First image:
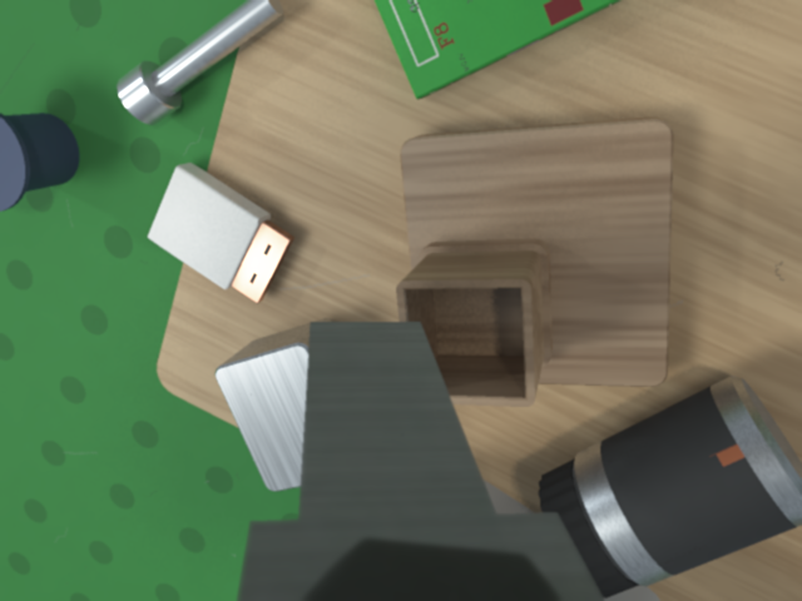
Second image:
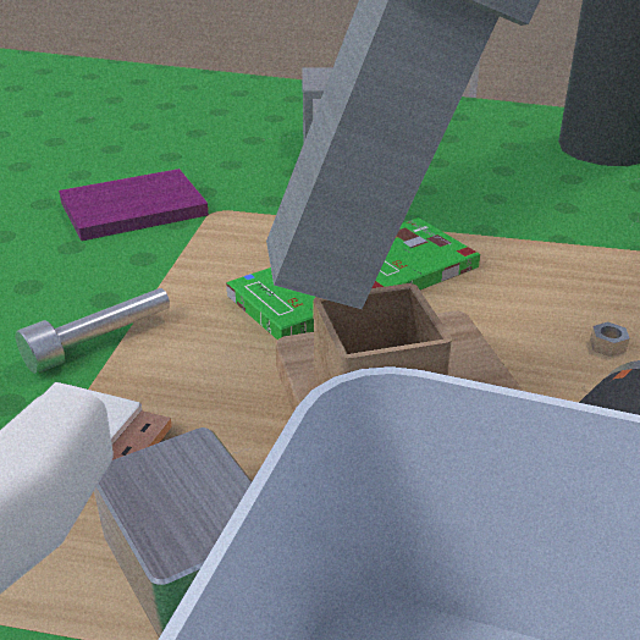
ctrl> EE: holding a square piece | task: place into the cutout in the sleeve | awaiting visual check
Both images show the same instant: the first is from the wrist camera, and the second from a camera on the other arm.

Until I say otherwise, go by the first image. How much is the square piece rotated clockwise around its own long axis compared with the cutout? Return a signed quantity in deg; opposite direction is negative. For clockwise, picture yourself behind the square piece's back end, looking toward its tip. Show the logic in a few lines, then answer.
Across its tip, its midline runs from (310, 372) to (417, 372)
Matched to the cutout, that would run from (310, 379) to (417, 365)
So it's rolled about 8° clockwise
Answer: +8
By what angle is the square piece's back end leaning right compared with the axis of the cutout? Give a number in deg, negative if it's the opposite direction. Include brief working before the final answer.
Tip at (364, 372)
50 mm back along its center line: (379, 486)
If it were straight, that would be at (275, 483)
The difference has a component of 98.7 px right
At about 5.36 px/mm, that's 98.7 / 5.36 = 18.4 mm
Its back end leans asin(18.4 / 50) = 22° that way, so its tip points left
Answer: +22
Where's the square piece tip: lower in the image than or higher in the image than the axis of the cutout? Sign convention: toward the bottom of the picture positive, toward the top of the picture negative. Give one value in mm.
+2.4
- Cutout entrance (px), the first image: (465, 344)
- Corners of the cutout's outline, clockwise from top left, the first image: (404, 289), (521, 288), (525, 398), (414, 394)
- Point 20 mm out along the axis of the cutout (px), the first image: (449, 374)
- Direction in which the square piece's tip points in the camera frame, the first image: [-0.10, -0.31, 0.95]
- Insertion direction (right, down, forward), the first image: [0.27, -0.30, 0.91]
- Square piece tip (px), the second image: (312, 274)
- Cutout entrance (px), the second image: (380, 318)
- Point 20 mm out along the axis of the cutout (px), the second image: (383, 261)
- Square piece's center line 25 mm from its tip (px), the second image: (345, 197)
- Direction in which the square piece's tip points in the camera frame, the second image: [-0.37, 0.79, 0.49]
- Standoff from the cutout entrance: 19.1 mm
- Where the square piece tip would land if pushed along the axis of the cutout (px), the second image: (313, 329)
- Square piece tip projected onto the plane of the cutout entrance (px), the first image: (386, 344)
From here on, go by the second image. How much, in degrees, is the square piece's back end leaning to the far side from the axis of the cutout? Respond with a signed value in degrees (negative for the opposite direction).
+5
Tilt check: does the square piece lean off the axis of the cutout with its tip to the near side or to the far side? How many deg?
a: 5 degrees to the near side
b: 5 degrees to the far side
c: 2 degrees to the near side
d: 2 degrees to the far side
a
